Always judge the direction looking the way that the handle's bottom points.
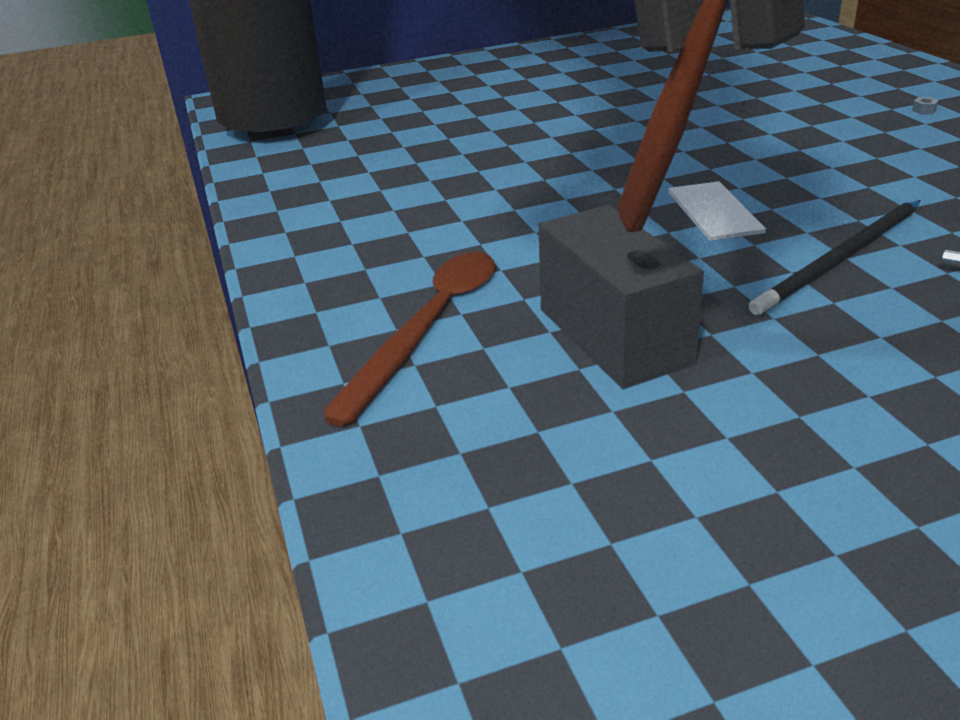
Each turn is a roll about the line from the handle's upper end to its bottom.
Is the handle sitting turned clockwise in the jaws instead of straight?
yes
